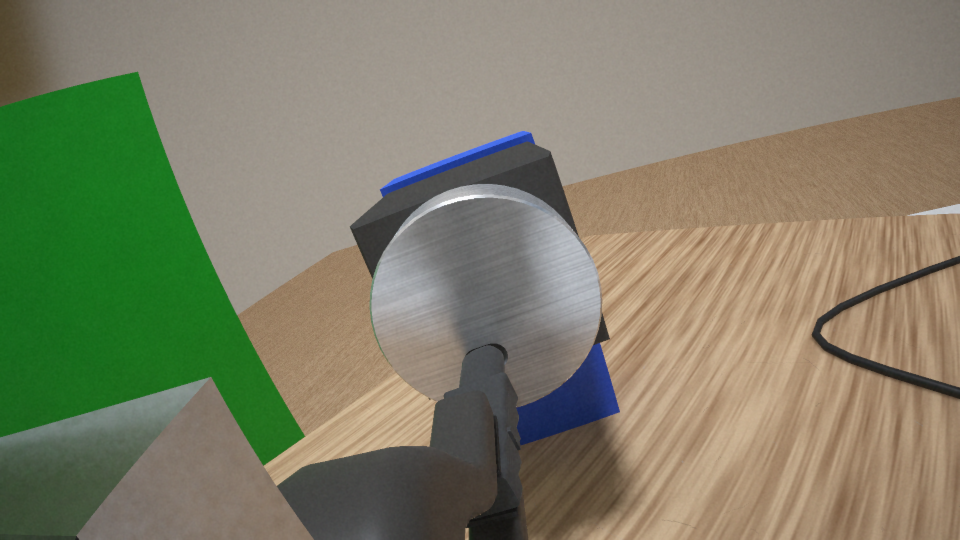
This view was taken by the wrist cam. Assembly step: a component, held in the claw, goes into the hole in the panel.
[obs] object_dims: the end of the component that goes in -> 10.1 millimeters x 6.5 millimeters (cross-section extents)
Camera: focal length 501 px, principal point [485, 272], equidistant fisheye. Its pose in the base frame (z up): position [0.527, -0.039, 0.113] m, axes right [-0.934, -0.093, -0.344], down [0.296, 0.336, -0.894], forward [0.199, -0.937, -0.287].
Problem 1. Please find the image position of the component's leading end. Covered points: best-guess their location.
[483, 355]
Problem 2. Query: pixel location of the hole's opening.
[485, 359]
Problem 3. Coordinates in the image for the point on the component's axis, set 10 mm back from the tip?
[482, 377]
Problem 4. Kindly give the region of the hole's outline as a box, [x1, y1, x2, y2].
[463, 343, 507, 374]
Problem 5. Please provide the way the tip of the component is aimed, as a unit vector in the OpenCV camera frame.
[0.03, -0.33, 0.94]
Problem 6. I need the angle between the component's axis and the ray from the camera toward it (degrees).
29.0
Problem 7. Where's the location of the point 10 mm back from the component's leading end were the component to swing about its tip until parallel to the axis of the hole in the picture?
[484, 376]
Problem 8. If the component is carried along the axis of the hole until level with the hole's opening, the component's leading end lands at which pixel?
[483, 354]
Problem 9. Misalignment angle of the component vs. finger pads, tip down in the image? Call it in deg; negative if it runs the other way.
-1.2
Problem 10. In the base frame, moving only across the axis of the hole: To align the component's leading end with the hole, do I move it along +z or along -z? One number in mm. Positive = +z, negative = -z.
-1.5
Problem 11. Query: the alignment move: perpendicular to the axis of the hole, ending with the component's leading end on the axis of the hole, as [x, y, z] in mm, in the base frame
[-0.1, 0.0, -1.5]
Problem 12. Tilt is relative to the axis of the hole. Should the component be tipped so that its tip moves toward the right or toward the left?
Its tip should move toward the left.
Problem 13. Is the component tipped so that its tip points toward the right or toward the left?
Its tip points toward the right.
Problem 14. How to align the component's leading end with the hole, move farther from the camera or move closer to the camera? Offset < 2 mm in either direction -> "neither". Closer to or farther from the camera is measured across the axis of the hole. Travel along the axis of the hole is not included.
neither
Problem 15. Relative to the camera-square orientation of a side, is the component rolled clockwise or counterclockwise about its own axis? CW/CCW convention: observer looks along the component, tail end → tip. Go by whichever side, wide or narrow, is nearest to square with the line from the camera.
counterclockwise
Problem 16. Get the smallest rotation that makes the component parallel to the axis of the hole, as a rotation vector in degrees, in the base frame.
[1, 0, 3]
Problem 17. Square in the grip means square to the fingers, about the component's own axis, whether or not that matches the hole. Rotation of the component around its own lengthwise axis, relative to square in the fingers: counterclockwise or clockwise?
counterclockwise
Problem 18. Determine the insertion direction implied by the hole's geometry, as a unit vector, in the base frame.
[0.12, -0.99, 0.00]
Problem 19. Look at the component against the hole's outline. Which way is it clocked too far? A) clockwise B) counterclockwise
B
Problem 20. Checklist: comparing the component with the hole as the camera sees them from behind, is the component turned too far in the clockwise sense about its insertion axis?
No
